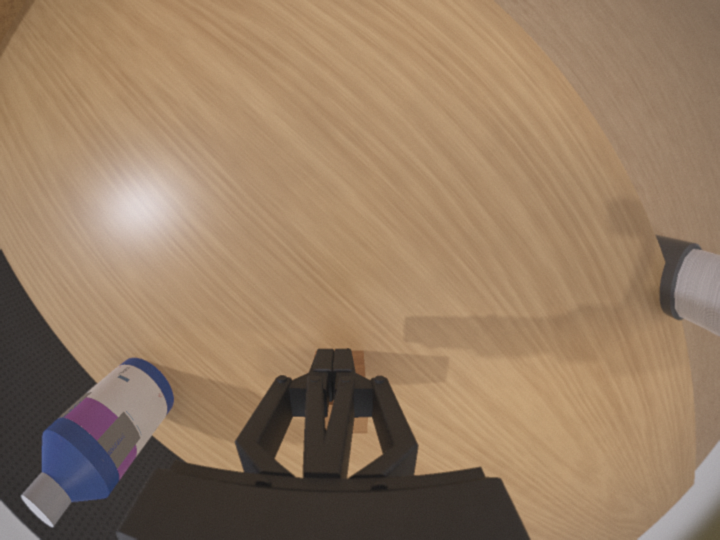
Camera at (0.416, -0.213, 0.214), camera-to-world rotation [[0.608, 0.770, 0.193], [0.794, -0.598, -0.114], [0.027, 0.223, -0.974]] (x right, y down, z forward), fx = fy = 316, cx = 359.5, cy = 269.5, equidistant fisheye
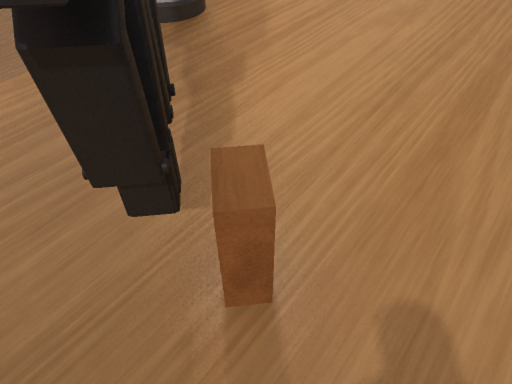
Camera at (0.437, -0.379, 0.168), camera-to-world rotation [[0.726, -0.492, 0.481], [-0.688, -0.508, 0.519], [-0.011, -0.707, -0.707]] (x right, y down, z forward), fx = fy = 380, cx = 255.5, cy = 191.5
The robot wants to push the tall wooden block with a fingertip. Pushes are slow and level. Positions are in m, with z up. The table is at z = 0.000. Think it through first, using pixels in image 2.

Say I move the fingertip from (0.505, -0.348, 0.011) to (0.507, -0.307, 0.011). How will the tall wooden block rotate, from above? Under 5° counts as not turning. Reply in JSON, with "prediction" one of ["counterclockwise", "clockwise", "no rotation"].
Center of mass: (243, 230)
Path: (323, 338) to (260, 276)
The line of the push goes through the center of mass.
That leaves almost no lever to turn it.
Answer: {"prediction": "no rotation"}
